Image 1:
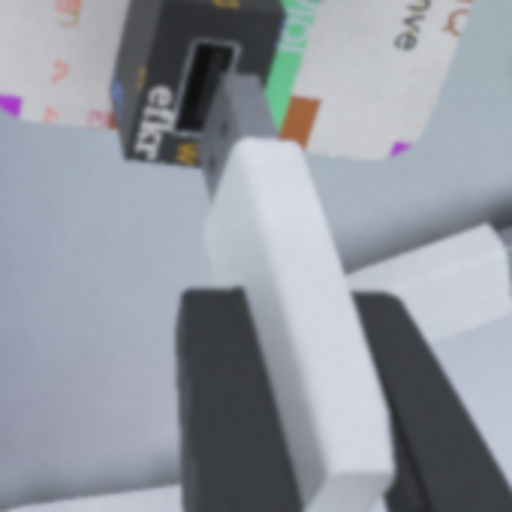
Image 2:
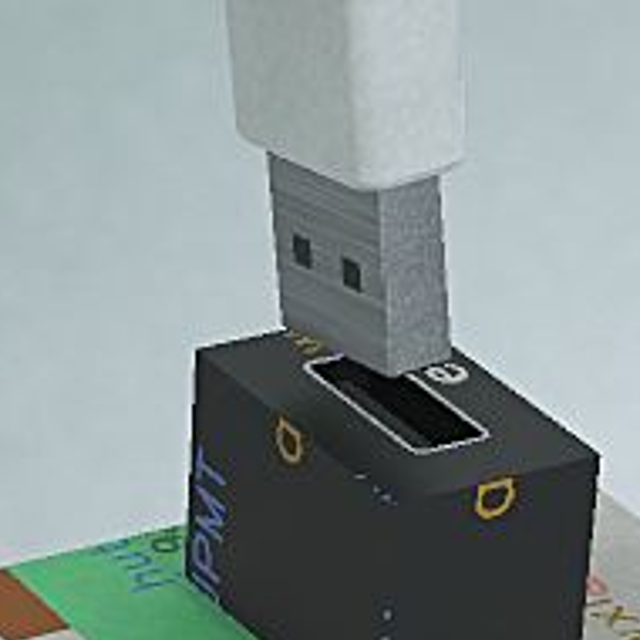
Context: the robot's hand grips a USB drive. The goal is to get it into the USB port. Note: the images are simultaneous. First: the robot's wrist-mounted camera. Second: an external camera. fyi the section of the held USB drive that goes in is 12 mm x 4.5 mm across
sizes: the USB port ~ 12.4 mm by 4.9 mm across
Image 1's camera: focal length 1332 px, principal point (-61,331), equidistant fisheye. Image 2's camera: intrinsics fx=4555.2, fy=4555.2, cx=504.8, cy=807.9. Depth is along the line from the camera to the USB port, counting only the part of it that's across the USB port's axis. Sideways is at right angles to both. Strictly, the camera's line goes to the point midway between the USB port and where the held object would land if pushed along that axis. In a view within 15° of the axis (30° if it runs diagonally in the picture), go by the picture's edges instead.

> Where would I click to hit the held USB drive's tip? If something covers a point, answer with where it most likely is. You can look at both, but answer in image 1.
(226,113)

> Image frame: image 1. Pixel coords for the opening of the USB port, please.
(204,89)

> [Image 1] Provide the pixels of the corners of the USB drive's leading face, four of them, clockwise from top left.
(221,71), (259,74), (231,152), (195,150)

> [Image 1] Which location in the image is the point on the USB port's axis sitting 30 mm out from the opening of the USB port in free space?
(254,252)

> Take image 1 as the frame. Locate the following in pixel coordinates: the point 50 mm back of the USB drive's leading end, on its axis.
(334,489)

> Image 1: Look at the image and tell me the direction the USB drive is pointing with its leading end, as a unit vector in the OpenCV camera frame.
[-0.06, -0.78, 0.63]

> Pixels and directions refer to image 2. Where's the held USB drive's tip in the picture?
(365,344)

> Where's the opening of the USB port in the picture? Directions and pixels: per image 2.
(395,400)

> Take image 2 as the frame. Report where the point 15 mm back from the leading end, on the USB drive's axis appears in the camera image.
(346,101)

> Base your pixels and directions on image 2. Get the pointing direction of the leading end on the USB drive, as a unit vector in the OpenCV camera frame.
[0.06, 0.89, 0.45]

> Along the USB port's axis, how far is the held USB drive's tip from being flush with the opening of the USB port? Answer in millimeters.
4.0 mm

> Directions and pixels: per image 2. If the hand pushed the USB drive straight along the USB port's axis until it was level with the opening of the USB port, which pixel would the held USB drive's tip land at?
(361,404)

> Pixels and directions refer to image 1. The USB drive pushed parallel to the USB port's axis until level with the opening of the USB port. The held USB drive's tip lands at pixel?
(220,94)

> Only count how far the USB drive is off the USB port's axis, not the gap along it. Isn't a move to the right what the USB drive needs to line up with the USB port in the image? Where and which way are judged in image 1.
No

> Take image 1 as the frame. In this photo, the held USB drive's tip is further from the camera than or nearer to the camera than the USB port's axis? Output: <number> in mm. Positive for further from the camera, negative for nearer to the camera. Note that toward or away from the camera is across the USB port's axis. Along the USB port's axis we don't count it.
1.4

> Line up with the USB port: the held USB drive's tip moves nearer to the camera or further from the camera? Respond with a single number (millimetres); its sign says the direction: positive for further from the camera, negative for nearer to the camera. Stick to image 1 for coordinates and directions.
-1.4

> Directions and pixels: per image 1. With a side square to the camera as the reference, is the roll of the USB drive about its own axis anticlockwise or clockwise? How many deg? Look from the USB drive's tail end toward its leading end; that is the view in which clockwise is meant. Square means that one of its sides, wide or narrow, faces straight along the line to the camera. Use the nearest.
clockwise, 28°

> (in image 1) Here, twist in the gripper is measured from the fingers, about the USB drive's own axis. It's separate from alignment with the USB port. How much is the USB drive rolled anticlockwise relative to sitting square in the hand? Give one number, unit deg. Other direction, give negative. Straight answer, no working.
-6

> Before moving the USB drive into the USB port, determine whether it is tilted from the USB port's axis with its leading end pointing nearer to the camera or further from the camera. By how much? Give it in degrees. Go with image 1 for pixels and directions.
nearer, 9°

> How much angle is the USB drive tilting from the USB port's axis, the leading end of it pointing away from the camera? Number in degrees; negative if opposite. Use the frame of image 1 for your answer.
-9

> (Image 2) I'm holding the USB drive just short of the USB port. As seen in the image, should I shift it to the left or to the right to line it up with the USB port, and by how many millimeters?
To the right, 2.0 mm

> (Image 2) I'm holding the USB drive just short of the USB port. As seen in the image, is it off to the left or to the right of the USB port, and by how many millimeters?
To the left, 2.0 mm
